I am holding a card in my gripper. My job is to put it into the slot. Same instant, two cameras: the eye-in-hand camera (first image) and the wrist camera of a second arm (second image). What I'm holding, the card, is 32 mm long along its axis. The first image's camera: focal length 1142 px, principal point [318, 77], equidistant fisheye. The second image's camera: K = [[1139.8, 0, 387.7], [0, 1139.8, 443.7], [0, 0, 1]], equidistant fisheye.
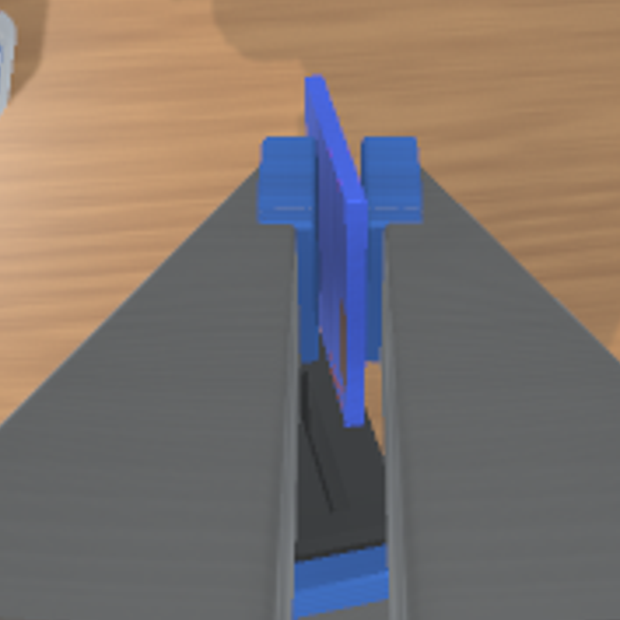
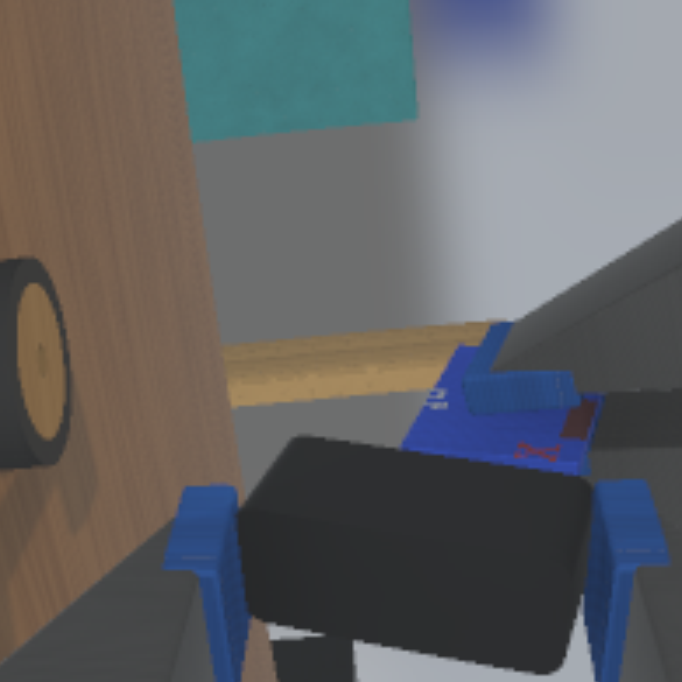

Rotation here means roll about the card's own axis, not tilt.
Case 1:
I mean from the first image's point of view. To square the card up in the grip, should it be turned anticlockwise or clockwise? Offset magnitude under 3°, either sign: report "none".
Clockwise

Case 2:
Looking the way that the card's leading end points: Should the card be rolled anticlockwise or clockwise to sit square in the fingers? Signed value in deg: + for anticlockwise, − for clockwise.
-11

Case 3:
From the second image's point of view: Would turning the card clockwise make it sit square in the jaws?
No

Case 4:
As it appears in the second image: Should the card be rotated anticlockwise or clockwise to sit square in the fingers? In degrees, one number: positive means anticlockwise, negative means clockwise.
11

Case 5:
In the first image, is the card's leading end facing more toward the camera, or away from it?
Away
